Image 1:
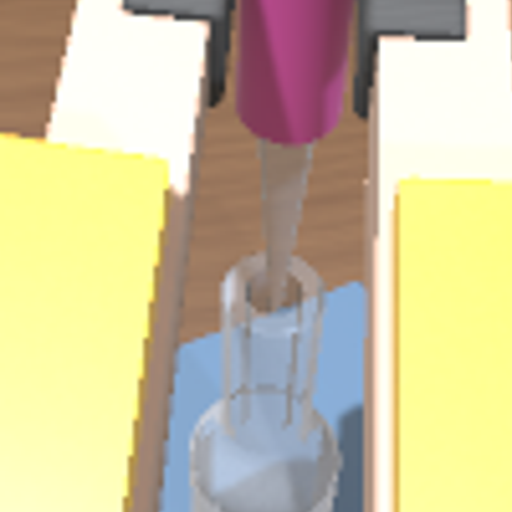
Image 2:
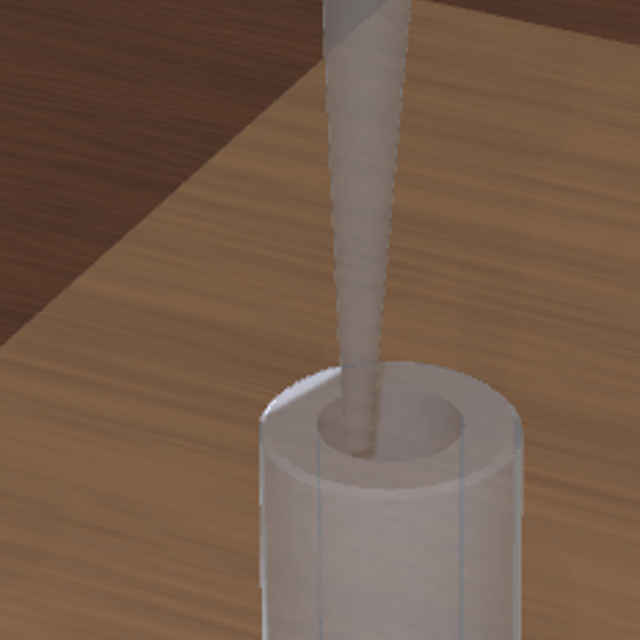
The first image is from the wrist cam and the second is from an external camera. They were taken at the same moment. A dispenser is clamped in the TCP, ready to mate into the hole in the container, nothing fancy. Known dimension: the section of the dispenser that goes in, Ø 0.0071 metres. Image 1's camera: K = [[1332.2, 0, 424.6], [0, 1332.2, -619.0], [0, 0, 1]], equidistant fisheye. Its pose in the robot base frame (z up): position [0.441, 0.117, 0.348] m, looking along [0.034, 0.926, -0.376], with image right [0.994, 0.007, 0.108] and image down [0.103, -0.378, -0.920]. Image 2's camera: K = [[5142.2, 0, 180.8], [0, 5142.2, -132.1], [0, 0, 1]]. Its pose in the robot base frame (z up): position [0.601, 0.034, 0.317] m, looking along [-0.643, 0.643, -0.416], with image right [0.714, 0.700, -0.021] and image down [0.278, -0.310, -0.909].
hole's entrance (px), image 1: x=274, y=291
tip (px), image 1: x=275, y=309
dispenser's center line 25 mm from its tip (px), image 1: x=281, y=214
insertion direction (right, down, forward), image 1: [-0.11, 0.92, 0.38]
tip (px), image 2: x=357, y=444
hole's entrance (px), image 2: x=390, y=423
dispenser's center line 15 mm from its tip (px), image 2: x=362, y=194
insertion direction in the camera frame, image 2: [0.02, 0.91, 0.42]
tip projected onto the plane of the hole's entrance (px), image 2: x=357, y=447
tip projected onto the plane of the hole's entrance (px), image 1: x=275, y=309
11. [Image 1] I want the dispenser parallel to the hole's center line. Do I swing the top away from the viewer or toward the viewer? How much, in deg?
2.2° toward
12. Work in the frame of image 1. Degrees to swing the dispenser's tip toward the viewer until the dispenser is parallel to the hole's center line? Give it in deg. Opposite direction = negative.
-2.2
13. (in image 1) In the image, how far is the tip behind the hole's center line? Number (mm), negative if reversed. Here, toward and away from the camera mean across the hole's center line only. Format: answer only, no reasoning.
-3.1
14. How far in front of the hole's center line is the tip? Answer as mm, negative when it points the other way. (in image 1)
3.1
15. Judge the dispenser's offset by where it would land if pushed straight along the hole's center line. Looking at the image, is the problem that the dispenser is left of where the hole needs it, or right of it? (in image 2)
It's left of it.
